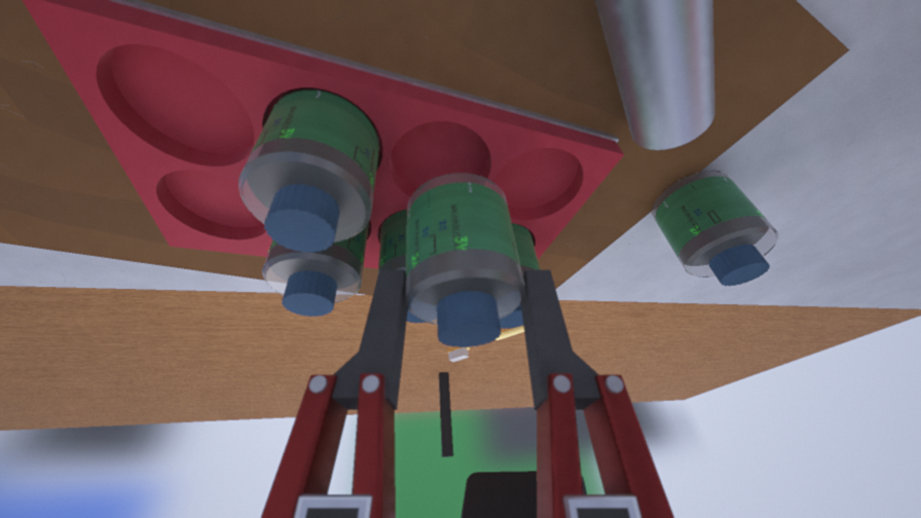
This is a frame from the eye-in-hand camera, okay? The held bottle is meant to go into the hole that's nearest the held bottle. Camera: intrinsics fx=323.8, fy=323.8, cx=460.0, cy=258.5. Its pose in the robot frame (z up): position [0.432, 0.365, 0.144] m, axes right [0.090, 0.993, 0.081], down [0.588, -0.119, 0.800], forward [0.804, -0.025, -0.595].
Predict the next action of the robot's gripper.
Tilt the held bottle's back end 3° toward the viewer, pivoting on its leading end. Move the held bottle 5.7 mm to the left and 4.9 mm toward the viewer. Then guide it straight in.
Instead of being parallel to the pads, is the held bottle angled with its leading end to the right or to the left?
left
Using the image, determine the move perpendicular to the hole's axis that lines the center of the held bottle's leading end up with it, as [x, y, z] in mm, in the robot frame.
[-5.2, -5.5, 0.0]
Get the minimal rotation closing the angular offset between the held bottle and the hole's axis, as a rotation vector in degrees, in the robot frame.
[0, -3, 0]
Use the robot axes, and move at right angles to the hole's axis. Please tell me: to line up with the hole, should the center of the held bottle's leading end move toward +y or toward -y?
-y
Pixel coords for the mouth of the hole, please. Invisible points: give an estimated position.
[441, 168]
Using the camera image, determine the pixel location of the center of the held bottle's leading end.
[457, 208]
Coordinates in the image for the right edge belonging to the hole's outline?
[491, 164]
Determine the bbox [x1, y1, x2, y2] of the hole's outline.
[389, 121, 491, 205]
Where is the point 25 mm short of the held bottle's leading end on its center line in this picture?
[461, 253]
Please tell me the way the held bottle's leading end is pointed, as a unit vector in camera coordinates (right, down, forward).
[-0.08, -0.83, 0.56]
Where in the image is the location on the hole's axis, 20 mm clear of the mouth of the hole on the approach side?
[443, 196]
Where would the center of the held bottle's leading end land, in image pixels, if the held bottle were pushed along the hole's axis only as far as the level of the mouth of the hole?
[453, 175]
